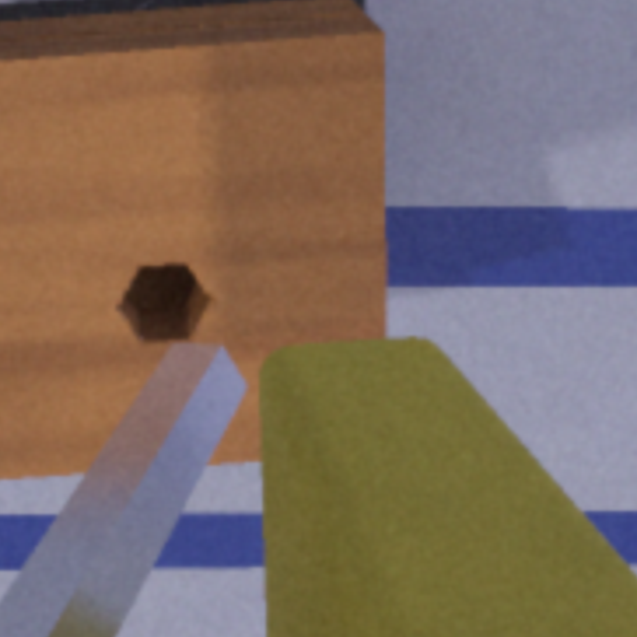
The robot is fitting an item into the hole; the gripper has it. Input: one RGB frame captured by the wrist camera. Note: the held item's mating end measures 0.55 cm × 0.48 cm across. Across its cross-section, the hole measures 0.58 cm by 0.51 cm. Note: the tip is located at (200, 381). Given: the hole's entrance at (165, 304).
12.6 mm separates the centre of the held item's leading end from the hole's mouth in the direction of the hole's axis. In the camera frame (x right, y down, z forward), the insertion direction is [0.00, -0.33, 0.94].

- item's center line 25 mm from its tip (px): (76, 589)
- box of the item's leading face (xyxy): [155, 341, 246, 422]
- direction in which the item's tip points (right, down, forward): [0.31, -0.31, 0.90]
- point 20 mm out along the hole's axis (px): (197, 436)
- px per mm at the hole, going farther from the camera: 14.9
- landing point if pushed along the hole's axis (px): (179, 304)
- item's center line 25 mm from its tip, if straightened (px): (260, 605)
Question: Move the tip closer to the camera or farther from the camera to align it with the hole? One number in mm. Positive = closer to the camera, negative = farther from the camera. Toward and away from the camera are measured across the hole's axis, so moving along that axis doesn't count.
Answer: 0.3
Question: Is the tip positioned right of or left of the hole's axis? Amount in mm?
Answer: right, 0.9 mm
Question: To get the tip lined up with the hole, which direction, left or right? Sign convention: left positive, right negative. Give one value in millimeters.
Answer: 0.9
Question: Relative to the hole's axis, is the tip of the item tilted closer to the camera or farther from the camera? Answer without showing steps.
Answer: farther
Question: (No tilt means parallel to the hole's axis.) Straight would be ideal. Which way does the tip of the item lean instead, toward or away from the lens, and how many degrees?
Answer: Away from the lens, 5°
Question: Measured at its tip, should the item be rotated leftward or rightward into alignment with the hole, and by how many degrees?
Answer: Leftward, 18°
